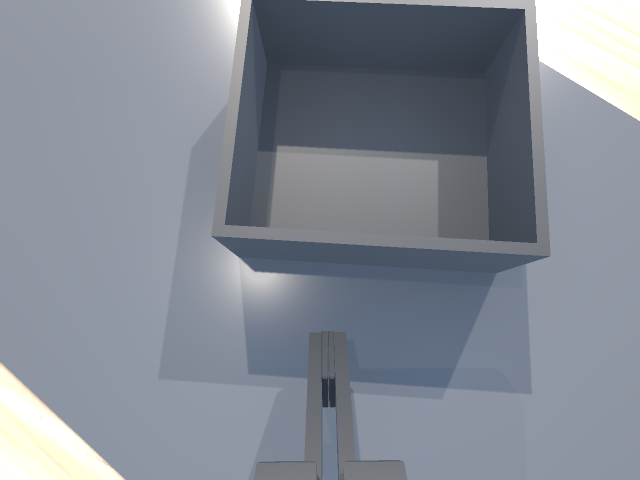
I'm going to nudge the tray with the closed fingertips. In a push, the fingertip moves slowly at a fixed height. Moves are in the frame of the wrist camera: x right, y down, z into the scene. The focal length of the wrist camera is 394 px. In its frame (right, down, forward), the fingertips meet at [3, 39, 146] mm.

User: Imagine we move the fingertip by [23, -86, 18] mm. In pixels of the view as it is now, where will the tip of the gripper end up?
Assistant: [383, 127]

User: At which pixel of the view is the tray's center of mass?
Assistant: [374, 144]

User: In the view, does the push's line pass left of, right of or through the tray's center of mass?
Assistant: Through it

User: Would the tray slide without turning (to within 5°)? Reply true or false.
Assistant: true
